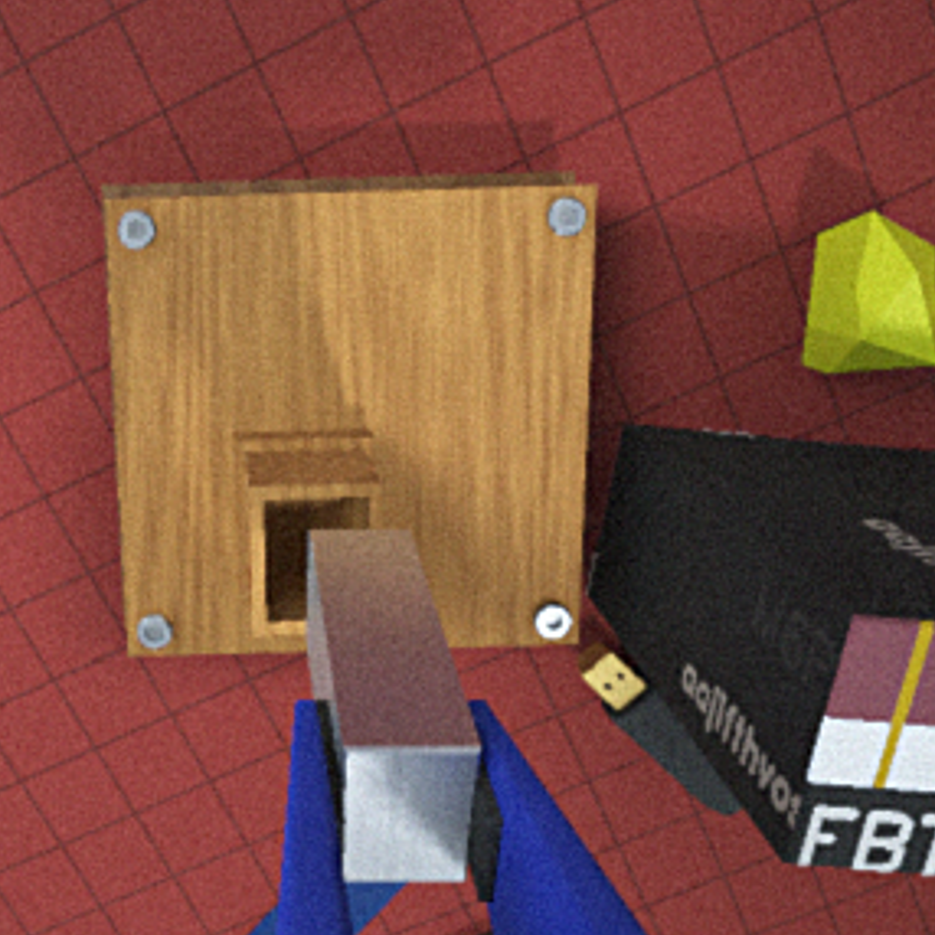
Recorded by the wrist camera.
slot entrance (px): (316, 560)
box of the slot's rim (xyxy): [263, 496, 369, 622]
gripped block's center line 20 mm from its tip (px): (372, 659)
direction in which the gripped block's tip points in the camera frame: [0.00, -0.39, 0.92]
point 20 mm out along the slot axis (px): (328, 606)
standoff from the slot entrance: 10 mm
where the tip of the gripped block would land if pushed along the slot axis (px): (348, 560)
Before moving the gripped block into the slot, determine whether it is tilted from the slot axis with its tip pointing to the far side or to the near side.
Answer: near side
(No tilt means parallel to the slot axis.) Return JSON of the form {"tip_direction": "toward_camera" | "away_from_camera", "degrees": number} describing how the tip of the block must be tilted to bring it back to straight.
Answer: {"tip_direction": "away_from_camera", "degrees": 10.4}
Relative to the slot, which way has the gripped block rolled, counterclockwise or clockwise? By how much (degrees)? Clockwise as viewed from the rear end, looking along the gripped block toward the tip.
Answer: clockwise, 1.7°
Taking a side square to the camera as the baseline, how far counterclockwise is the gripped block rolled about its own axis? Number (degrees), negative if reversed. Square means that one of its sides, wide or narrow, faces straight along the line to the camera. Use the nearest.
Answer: -13.2
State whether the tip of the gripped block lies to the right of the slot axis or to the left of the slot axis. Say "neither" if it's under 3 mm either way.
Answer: right
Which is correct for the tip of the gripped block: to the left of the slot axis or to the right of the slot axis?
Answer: right
